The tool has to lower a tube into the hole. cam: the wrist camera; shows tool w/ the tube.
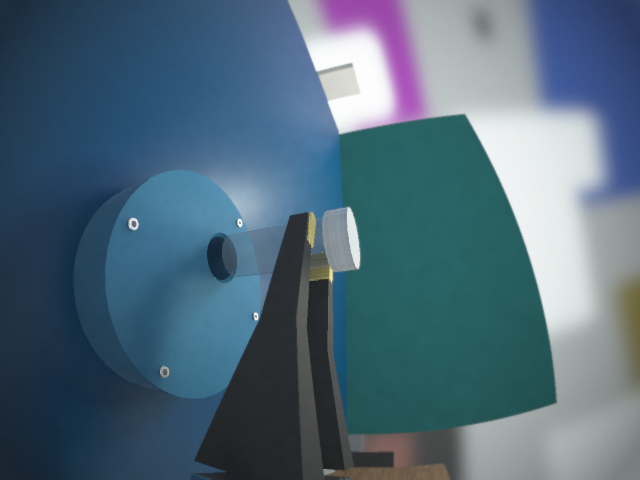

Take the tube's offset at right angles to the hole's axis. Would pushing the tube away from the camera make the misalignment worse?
Yes
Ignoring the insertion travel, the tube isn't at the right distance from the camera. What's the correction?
Bring it closer to the camera.
